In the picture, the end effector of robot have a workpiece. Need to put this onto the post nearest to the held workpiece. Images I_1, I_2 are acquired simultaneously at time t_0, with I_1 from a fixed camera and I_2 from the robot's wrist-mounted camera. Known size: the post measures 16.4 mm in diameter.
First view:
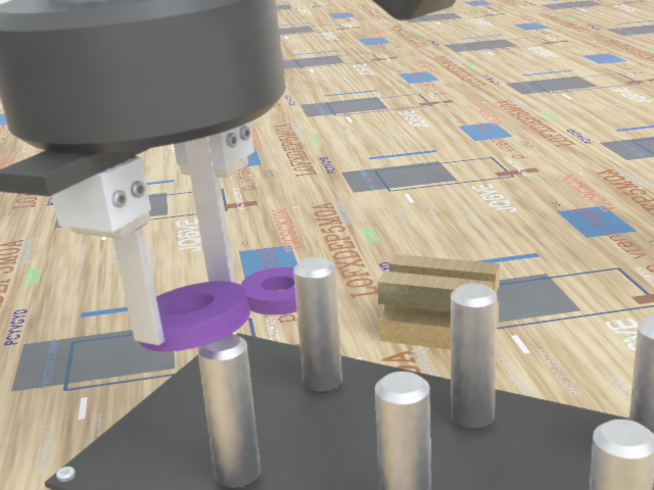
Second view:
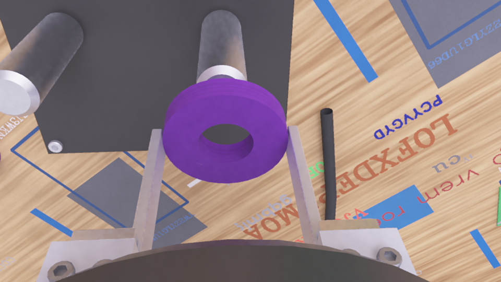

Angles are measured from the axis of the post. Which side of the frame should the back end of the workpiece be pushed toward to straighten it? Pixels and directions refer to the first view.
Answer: Right
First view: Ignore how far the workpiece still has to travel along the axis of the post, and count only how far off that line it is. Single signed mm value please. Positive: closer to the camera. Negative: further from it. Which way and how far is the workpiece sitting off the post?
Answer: -5
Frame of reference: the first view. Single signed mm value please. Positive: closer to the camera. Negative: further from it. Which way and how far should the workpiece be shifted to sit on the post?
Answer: 5
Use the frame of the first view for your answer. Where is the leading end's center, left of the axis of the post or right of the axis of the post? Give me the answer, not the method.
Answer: left
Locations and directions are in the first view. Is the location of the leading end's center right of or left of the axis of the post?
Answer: left
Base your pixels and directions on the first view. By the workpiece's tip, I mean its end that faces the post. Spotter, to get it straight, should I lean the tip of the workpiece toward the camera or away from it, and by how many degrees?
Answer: Away from the camera, 6°
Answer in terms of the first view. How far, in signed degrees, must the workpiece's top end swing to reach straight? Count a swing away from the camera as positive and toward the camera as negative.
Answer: -6°
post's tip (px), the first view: (221, 342)
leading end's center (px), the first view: (194, 325)
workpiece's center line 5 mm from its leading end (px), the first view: (191, 312)
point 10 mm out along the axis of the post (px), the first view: (218, 315)
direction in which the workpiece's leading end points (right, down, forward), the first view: [0.20, 0.93, 0.31]
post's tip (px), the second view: (222, 92)
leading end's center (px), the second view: (225, 126)
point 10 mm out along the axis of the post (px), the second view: (222, 108)
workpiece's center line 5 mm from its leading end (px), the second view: (225, 137)
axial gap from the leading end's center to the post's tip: 5 mm
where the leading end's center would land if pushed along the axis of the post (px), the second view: (225, 118)
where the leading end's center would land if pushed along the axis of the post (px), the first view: (196, 337)
